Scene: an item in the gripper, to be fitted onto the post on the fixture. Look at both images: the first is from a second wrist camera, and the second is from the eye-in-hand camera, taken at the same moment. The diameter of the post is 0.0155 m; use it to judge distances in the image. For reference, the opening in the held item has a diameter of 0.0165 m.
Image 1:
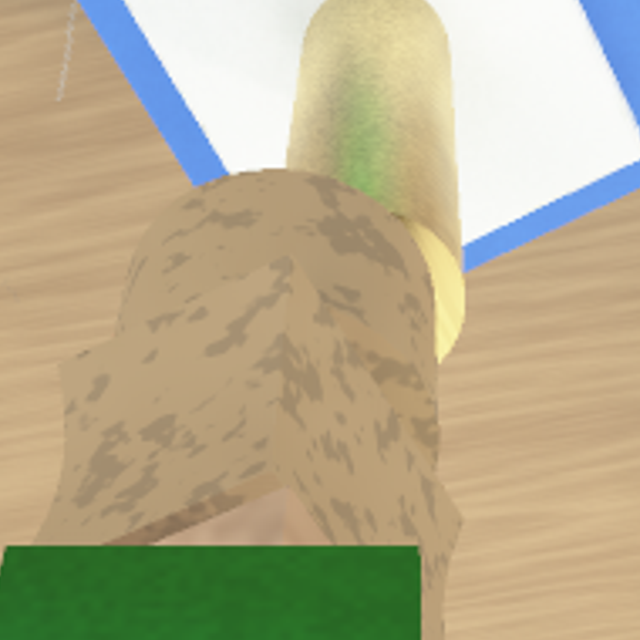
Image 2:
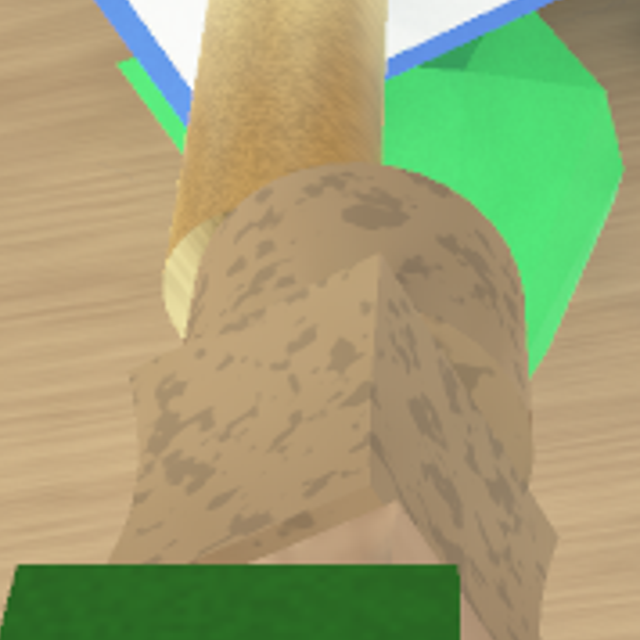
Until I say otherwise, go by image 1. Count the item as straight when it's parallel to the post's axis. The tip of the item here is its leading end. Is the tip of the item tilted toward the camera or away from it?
toward
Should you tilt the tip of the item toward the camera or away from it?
away
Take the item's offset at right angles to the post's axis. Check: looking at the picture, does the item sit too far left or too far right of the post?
Too far left
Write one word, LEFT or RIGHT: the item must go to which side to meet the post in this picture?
RIGHT
